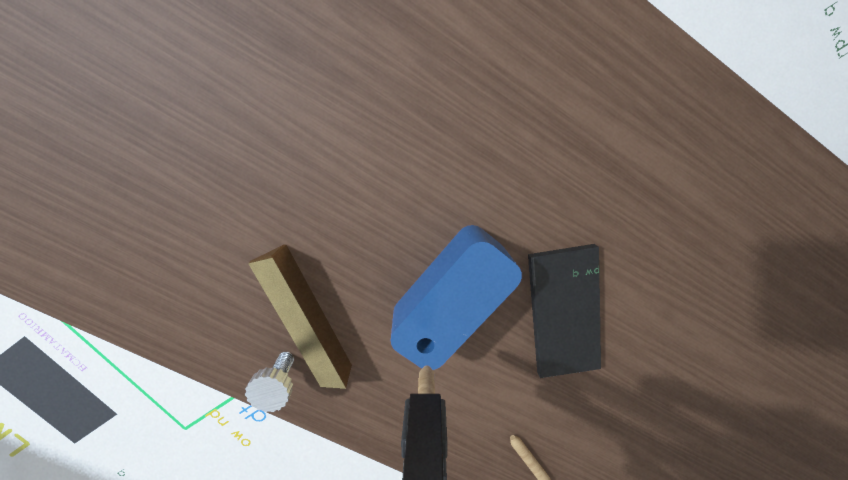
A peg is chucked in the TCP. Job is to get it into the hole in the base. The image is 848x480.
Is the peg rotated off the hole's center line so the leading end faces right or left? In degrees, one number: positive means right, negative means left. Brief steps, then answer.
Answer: Leading end at (427, 368)
10 mm back along its center line: (426, 385)
If it were straight, that would be at (428, 385)
The difference has a component of 1.4 px left
At about 2.7 px/mm, that's 1.4 / 2.7 = 0.5 mm
Its back end leans asin(0.5 / 10) = 3° that way, so its leading end points right
Answer: 3
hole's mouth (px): (425, 345)
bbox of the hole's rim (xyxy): [416, 338, 434, 353]
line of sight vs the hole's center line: 33 degrees
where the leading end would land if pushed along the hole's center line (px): (425, 345)
